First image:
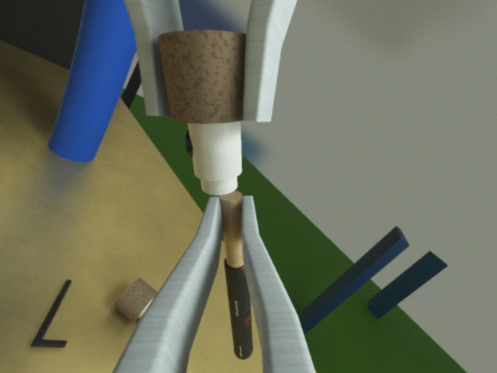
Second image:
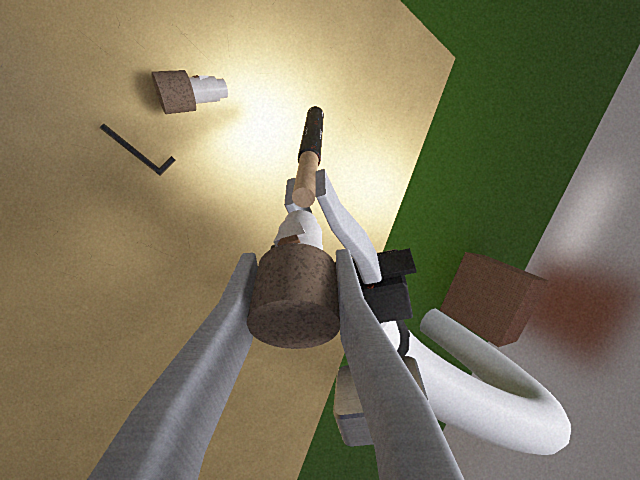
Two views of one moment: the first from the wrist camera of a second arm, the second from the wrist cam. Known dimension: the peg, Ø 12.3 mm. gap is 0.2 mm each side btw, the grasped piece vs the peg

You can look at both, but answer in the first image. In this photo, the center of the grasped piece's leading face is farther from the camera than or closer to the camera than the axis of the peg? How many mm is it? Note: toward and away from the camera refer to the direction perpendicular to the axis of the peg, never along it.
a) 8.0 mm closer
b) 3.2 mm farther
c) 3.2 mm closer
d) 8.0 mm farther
a

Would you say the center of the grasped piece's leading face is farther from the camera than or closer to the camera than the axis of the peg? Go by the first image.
Closer

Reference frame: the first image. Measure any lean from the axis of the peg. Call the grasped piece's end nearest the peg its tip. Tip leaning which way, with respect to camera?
Away from the camera.
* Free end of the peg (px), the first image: [230, 195]
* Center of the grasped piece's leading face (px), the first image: [219, 187]
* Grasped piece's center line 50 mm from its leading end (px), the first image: [210, 71]
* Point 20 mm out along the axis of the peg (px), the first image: [227, 160]
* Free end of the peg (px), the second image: [303, 197]
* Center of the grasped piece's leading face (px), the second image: [300, 222]
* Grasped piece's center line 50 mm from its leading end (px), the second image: [295, 303]
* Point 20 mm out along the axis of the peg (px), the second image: [300, 220]
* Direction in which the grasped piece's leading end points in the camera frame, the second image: [-0.01, -0.68, 0.73]
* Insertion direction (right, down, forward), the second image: [0.03, -0.65, 0.76]
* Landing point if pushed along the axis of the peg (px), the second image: [302, 212]
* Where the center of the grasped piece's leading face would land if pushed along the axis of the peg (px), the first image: [221, 203]
